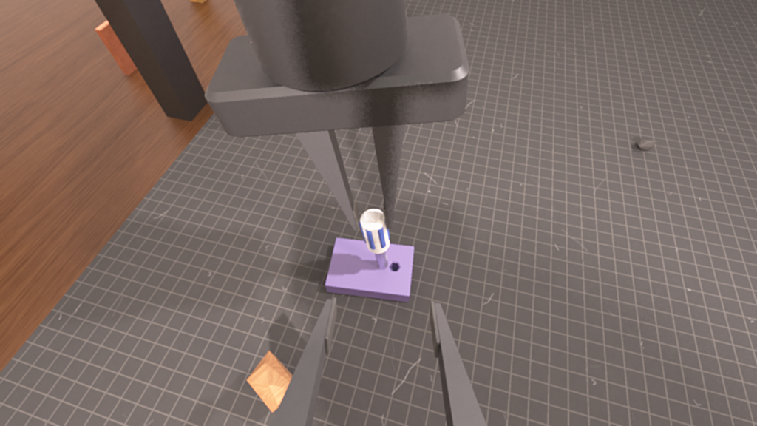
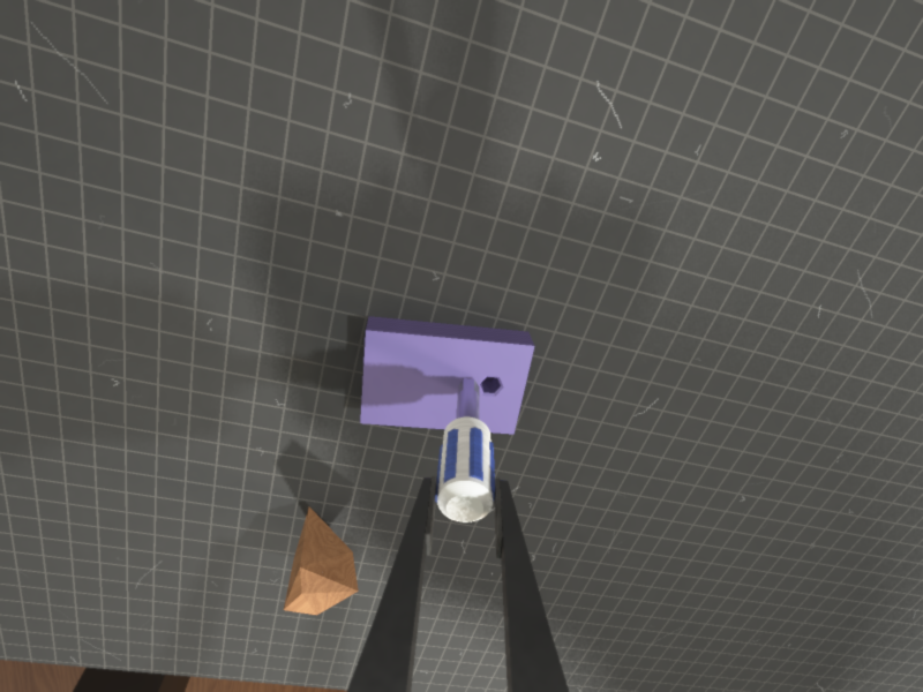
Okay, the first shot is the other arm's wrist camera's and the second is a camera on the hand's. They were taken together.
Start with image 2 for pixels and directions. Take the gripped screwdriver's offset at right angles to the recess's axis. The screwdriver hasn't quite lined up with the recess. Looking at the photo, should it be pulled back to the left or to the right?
It should be pulled back to the right.
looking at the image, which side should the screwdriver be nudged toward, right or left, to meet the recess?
right
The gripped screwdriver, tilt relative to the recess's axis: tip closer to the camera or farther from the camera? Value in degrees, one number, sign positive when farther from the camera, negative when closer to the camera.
2
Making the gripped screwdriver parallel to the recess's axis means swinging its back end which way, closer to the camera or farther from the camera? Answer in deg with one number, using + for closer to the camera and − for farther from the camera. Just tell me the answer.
-2
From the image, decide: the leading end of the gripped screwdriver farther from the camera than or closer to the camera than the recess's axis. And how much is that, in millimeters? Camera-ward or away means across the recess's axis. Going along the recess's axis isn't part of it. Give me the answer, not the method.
closer, 2.8 mm
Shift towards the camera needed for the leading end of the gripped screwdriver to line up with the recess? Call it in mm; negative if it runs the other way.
-2.8
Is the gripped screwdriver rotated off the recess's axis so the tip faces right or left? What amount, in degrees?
right, 6°
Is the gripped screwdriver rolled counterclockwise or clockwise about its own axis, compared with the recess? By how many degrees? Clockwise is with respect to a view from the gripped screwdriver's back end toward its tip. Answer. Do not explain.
counterclockwise, 7°
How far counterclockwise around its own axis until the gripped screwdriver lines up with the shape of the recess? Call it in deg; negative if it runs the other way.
-7
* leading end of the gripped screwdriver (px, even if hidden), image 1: [382, 265]
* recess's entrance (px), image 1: [394, 266]
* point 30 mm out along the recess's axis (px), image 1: [395, 249]
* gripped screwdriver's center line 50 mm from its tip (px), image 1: [376, 234]
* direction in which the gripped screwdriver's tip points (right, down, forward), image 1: [0.11, 0.58, 0.81]
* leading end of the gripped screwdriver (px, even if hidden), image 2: [468, 385]
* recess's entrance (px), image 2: [490, 386]
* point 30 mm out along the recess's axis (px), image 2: [499, 426]
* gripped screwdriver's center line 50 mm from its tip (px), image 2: [466, 459]
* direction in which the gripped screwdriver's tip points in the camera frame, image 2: [0.03, -0.47, 0.88]
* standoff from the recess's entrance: 0.6 mm
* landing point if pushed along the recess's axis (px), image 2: [468, 385]
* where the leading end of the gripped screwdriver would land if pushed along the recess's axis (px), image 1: [382, 265]
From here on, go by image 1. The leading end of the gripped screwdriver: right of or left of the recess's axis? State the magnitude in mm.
left, 10.0 mm
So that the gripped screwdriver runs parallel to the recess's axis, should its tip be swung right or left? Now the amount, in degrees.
left, 6°
